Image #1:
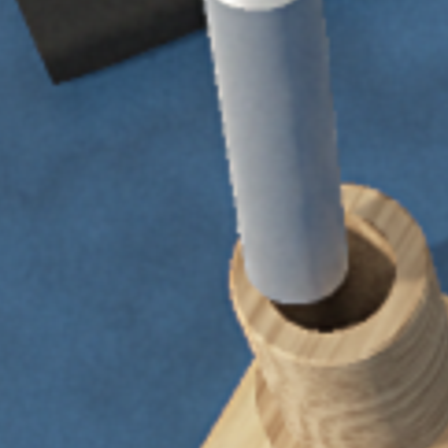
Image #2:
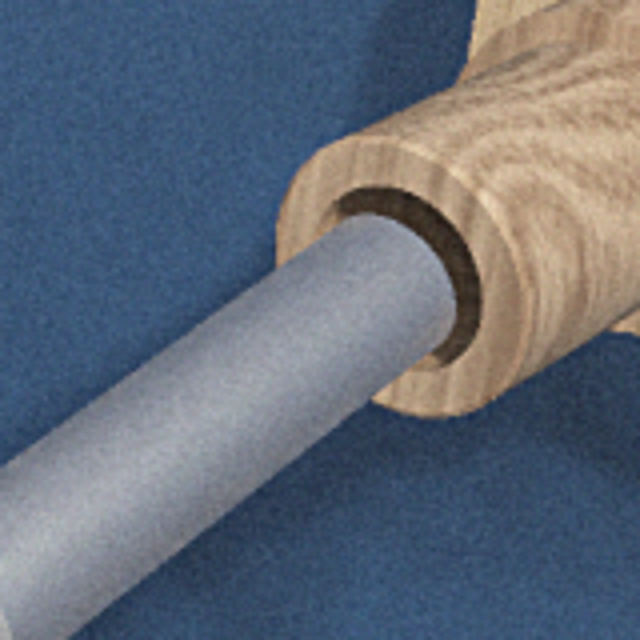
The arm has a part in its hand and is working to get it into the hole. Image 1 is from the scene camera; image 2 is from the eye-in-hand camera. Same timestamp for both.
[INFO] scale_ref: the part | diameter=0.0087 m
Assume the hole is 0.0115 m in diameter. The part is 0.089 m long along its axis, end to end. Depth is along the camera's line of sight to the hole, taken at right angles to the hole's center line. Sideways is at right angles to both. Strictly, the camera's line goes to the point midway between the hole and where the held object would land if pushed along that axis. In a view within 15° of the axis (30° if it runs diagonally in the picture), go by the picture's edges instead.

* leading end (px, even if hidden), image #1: x=297, y=266
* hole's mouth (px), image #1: x=329, y=271
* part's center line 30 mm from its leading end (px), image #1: x=269, y=42
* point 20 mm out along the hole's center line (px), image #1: x=289, y=159
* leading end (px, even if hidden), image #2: x=398, y=276
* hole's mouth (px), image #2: x=395, y=278
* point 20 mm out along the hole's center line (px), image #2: x=196, y=387
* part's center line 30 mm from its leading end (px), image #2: x=66, y=527
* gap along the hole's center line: 3 mm
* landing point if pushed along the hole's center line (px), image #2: x=424, y=262
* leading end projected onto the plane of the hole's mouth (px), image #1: x=303, y=281

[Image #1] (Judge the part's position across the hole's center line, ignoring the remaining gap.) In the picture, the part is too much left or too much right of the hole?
Too much left

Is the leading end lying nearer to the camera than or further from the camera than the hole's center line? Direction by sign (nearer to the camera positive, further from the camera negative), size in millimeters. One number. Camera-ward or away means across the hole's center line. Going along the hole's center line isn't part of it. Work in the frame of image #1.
0

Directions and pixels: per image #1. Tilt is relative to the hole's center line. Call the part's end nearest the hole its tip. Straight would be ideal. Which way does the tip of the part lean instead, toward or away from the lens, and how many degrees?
Toward the lens, 6.0°

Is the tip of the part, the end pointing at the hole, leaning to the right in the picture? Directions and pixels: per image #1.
No

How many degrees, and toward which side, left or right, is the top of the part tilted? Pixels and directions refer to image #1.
7.7 degrees, right

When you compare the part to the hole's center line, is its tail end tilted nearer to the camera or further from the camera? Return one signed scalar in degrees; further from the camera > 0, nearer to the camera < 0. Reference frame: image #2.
7.7

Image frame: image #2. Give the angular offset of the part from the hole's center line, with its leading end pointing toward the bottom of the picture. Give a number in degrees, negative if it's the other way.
-5.9

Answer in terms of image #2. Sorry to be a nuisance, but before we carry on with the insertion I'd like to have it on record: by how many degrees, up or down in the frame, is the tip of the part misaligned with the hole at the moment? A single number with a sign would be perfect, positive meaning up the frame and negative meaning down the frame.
+5.9°
